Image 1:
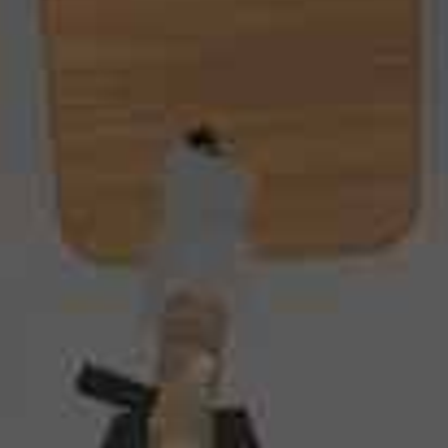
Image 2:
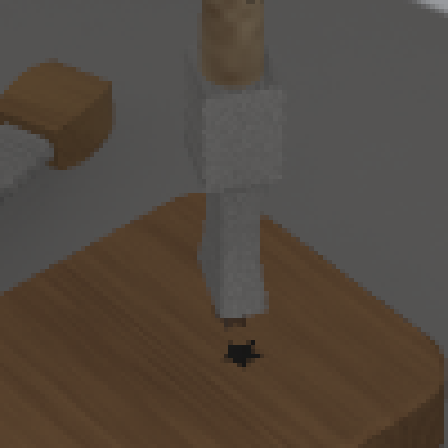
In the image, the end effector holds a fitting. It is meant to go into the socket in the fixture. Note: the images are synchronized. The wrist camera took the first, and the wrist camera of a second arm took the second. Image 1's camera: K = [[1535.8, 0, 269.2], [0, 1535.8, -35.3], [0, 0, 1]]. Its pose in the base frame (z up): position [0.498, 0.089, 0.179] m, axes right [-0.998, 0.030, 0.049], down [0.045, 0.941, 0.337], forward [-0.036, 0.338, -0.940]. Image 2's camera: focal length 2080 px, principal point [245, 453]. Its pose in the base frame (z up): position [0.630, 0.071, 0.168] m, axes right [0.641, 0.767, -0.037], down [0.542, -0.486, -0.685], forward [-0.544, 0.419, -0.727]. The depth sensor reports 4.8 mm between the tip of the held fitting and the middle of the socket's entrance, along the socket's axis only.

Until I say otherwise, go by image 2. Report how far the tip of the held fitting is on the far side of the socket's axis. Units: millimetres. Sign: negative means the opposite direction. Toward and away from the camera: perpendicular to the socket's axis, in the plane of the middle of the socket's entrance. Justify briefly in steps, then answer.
Image 2: tip at [232, 318], socket at [242, 354]
Image 1: tip at [210, 155], socket at [201, 140]
Let g be the gap along the axis, d the offset away from image 2's camera, and s the offset to the right in image 2
s ≈ -0.9 mm
In image 2 it looks 3.9 mm out along the axis: 0.72 g + 0.69 d = 3.9
In image 1 it looks 1.0 mm across the axis (right is positive): 0.81 d - 0.58 s = 1.0
Solving: g = 4.9 mm, d = 0.6 mm
=> 0.6
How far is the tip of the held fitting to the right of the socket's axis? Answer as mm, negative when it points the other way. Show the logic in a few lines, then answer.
Tip at [232, 318], socket at [242, 354]
Gap along the axis ≈ 4.8 mm
Pushed straight in, it lands at [234, 350]
Its miss has a component of 7.9 px left
Scale that way ≈ 9.2 px/mm
Offset = 7.9 / 9.2 = 0.9 mm
=> -0.9
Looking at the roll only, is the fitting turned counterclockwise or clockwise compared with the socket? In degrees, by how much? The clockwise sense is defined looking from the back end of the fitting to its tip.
Unclear from this view: probably between 37° clockwise and 4° clockwise. I'd look again from closer, or from another side.
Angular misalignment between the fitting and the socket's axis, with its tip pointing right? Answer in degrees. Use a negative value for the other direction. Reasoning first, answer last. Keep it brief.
Tip at [232, 318]
30 mm back along its center line: [232, 99]
If it were straight, that would be at [219, 91]
The difference has a component of 12.5 px right
At about 10.37 px/mm, that's 12.5 / 10.37 = 1.2 mm
Its back end leans asin(1.2 / 30) = 2° that way, so its tip points left
=> -2
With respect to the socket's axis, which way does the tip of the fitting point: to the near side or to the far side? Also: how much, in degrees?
far side, 3°
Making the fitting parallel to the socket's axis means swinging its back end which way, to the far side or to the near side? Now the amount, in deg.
far side, 3°
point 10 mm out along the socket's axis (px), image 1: [202, 178]
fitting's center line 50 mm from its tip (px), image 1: [182, 419]
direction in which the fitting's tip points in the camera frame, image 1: [0.01, -0.34, 0.94]
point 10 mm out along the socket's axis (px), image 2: [238, 285]
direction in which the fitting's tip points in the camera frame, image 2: [0.00, 0.65, 0.76]
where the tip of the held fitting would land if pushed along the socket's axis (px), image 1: [209, 137]
